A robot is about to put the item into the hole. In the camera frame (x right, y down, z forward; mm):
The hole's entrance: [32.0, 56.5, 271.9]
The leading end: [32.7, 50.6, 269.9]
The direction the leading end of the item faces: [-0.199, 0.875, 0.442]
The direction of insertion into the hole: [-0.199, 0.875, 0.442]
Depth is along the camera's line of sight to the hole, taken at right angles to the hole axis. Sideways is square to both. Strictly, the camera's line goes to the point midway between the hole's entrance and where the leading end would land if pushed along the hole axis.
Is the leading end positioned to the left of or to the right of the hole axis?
left
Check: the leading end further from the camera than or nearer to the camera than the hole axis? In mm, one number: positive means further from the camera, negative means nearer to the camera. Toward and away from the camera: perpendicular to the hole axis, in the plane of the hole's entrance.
0.6
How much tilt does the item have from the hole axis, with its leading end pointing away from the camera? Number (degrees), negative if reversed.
0
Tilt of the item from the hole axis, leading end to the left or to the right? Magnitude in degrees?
0 degrees
